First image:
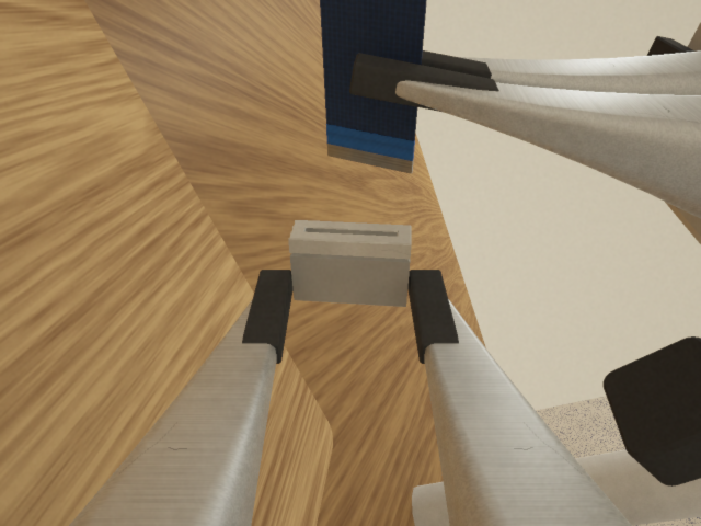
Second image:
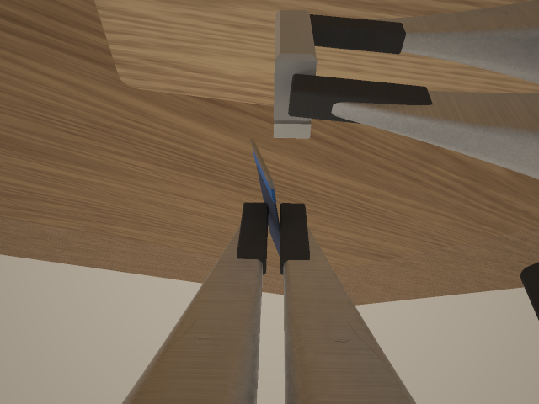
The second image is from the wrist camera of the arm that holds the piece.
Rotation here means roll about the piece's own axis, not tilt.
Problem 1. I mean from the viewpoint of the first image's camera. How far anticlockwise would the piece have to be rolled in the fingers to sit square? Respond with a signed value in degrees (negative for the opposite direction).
17

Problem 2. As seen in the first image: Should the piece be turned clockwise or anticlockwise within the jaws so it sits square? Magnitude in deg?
17° anticlockwise

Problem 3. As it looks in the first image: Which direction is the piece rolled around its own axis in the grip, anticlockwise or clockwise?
clockwise
